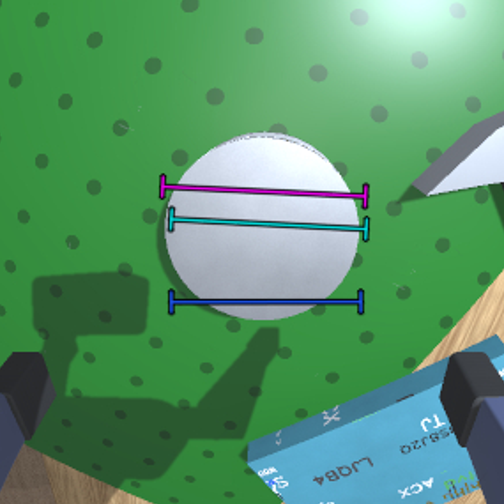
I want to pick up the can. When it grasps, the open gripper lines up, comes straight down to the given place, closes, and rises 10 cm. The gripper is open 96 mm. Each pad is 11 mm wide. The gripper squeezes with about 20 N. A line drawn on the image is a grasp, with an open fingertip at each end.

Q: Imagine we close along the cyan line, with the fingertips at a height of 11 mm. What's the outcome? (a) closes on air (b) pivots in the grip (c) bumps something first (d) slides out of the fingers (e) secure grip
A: e
